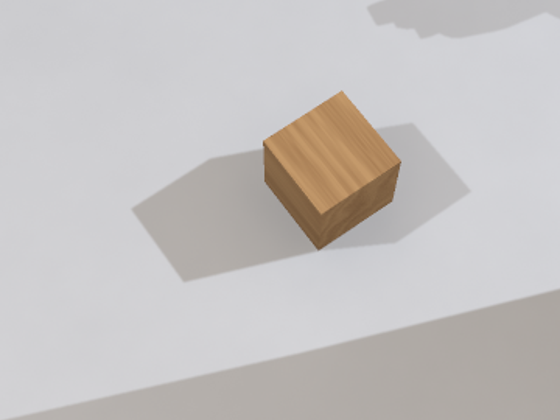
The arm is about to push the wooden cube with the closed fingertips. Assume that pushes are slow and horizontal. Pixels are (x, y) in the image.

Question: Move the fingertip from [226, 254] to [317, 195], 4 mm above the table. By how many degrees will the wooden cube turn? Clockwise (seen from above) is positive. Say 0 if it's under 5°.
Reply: 0
